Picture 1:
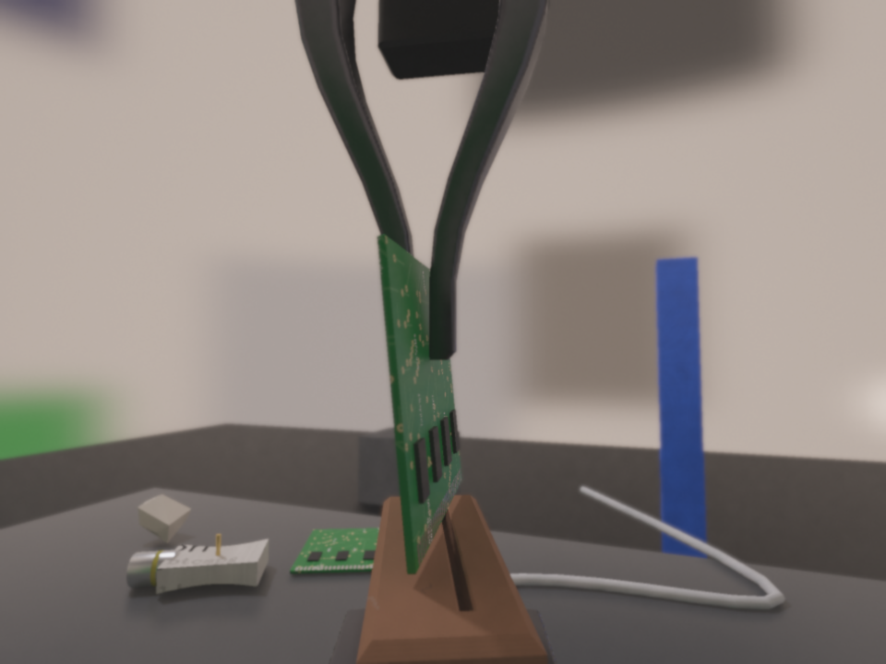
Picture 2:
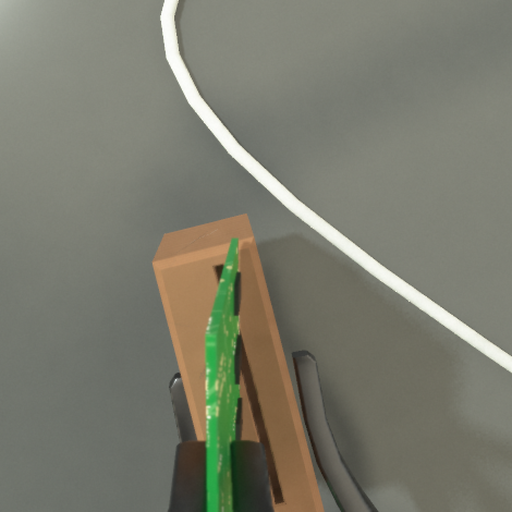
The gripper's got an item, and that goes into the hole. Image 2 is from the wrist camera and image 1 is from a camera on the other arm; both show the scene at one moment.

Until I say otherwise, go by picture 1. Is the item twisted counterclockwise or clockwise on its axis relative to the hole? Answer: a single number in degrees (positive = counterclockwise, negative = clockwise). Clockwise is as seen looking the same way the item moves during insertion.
-14

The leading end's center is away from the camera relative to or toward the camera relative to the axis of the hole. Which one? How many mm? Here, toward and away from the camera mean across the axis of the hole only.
Away, 7.2 mm

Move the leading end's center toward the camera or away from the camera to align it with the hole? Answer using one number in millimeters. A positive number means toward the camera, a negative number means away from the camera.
+7.2

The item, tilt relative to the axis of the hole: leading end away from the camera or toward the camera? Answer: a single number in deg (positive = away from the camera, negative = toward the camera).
0

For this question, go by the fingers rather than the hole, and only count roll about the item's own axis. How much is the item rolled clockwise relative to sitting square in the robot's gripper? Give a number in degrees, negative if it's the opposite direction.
0

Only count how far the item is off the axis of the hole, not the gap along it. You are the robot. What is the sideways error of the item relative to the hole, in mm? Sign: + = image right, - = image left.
-2.0 mm

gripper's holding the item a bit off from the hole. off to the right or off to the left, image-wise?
to the left

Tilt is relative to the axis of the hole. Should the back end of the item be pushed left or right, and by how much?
Right, 5°

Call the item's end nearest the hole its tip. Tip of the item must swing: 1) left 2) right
1
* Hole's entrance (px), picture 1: (450, 538)
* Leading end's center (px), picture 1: (441, 515)
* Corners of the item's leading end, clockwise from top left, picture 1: (456, 481), (461, 481), (417, 572), (408, 572)
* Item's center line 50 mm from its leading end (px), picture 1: (421, 297)
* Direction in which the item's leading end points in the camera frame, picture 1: [0.09, 0.99, -0.04]
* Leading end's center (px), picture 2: (236, 361)
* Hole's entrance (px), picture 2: (249, 385)
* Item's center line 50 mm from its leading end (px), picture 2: (218, 504)
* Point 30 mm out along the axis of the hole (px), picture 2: (258, 457)
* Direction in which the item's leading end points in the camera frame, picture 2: [0.10, -0.03, 0.99]
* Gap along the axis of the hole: 2.4 mm
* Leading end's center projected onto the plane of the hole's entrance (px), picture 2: (236, 357)
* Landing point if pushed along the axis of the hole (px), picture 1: (441, 526)

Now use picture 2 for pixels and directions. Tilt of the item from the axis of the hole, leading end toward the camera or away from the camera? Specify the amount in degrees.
Toward, 1°

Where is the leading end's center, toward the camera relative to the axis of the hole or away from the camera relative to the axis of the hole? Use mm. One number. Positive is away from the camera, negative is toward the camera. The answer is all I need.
-7.1

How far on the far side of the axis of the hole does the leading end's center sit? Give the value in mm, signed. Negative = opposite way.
-7.1
